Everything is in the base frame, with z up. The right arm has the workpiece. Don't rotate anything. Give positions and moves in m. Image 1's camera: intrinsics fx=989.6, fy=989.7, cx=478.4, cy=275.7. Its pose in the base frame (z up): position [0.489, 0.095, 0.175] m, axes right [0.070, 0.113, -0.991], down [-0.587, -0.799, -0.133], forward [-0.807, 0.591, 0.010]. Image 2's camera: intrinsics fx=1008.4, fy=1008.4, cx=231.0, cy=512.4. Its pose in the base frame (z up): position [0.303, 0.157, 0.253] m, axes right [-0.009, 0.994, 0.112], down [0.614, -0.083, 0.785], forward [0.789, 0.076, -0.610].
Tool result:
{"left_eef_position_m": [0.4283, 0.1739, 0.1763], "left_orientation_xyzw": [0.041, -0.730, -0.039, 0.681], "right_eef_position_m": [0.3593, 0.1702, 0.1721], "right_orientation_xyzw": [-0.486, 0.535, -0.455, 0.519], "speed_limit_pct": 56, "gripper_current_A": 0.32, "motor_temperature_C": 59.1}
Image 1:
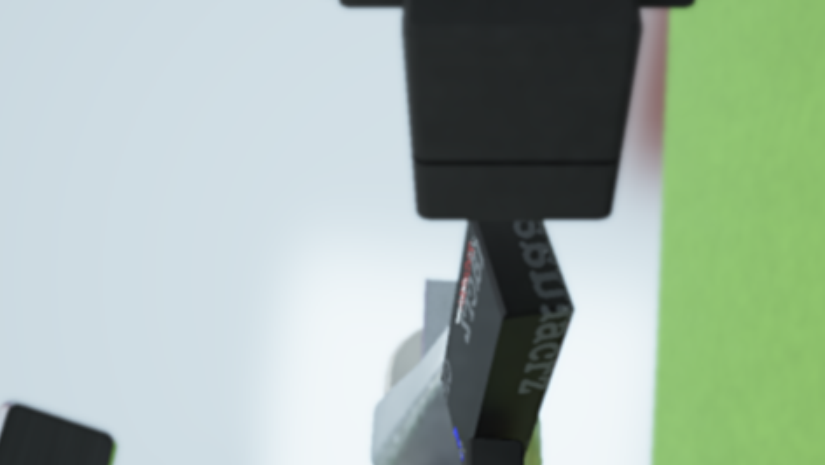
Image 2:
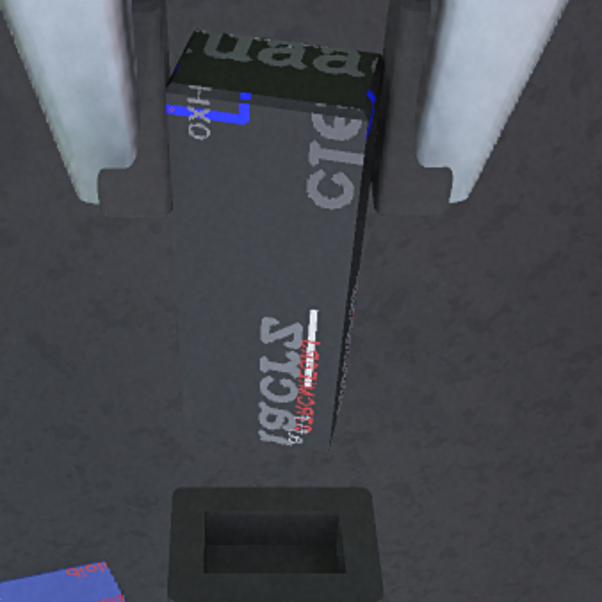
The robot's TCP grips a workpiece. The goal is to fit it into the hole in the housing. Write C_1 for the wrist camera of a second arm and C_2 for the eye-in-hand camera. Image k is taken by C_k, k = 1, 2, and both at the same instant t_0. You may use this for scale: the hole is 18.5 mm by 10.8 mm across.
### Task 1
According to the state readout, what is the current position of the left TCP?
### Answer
[0.4283, 0.1739, 0.1763]
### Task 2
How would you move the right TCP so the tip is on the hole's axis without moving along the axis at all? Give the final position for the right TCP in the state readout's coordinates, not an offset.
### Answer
[0.3592, 0.1717, 0.1740]
